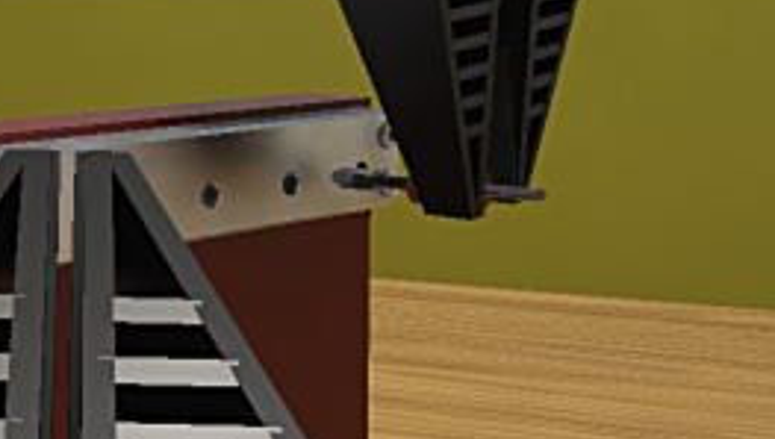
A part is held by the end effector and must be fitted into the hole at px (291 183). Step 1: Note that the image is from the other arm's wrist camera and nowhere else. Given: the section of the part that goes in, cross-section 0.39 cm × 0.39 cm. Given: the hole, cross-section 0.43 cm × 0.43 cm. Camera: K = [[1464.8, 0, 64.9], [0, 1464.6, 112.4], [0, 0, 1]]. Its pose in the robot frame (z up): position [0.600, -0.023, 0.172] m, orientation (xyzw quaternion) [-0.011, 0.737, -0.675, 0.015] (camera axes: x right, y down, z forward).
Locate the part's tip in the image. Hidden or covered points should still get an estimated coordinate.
(333, 176)
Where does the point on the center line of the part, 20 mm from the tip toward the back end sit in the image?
(430, 185)
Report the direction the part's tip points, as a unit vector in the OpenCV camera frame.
[-0.76, -0.05, 0.64]
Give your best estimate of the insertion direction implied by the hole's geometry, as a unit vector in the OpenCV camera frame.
[-0.68, -0.06, 0.73]
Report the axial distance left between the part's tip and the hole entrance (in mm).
2.1
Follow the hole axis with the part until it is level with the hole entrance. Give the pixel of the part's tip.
(324, 175)
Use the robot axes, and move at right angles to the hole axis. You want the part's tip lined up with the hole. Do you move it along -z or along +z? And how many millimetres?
0.6 mm -z
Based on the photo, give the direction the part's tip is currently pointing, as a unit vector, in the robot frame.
[0.79, -0.62, 0.00]
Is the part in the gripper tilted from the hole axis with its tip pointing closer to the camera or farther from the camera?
closer
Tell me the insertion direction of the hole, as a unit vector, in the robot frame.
[0.71, -0.70, 0.00]
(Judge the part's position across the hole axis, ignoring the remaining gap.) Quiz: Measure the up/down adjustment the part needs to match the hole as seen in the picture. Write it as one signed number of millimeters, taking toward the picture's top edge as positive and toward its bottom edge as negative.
-2.2 mm
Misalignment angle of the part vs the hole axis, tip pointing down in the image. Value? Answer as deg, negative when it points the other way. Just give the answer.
1
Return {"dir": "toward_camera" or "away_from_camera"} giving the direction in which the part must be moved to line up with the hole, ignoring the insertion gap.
{"dir": "toward_camera"}
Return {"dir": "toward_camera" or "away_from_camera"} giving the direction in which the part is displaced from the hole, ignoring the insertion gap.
{"dir": "away_from_camera"}
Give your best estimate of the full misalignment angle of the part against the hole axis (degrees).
7
